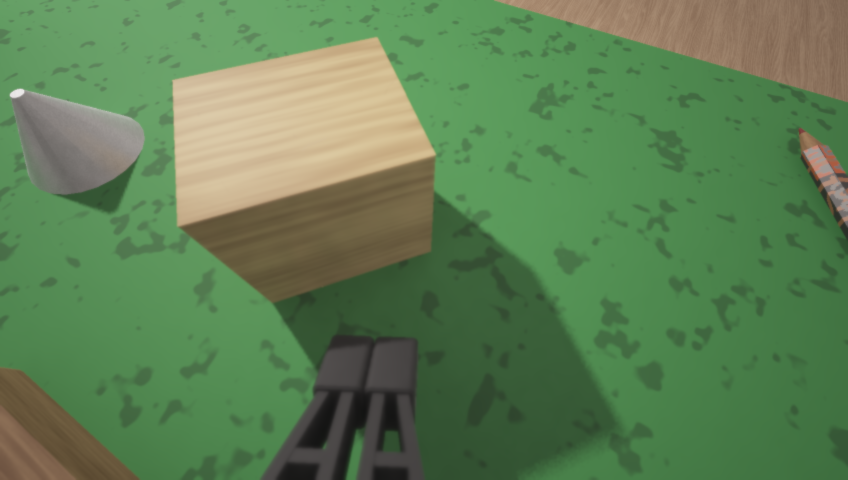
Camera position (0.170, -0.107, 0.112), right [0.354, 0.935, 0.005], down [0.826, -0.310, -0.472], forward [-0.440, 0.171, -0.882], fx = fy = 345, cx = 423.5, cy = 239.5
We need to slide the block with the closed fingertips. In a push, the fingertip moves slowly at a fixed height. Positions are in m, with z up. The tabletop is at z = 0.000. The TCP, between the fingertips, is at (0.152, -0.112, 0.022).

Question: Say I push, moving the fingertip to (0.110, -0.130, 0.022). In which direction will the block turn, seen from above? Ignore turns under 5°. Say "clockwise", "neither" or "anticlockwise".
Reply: clockwise

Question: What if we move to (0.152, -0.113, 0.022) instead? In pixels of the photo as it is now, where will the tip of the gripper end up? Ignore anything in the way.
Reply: (374, 355)
